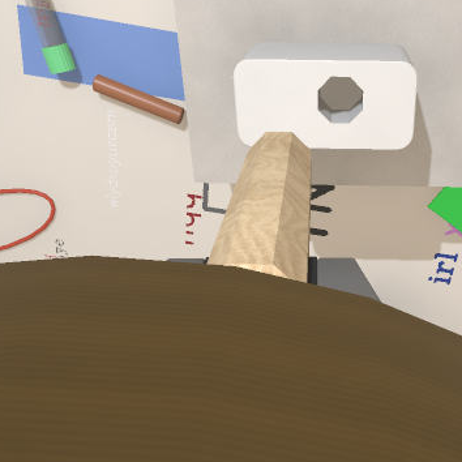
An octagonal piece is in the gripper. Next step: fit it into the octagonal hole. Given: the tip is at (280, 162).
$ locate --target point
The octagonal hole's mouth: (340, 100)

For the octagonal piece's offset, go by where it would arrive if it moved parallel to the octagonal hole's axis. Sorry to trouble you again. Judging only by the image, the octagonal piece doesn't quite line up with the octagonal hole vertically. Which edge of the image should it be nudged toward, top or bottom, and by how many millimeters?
Bottom, 1.1 mm

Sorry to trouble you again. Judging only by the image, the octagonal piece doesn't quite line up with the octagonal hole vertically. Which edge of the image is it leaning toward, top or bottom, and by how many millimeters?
Top, 1.1 mm

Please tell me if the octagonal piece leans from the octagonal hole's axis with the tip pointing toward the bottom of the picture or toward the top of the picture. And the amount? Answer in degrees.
1° down

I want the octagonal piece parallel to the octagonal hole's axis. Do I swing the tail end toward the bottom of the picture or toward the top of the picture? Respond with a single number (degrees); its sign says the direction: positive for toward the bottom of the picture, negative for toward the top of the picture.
1

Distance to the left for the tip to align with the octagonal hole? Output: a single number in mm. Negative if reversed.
-15.5

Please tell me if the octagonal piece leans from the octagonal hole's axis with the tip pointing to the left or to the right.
Left
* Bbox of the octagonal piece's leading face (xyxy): [252, 134, 308, 189]
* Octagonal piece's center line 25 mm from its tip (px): (275, 191)
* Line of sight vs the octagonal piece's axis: 17°

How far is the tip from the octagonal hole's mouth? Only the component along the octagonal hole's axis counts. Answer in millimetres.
Can't tell exactly from nearly end-on: about 60 to 87 mm. A side view would settle it.
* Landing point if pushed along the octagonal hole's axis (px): (301, 97)
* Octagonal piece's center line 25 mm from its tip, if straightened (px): (270, 194)
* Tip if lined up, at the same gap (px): (335, 166)
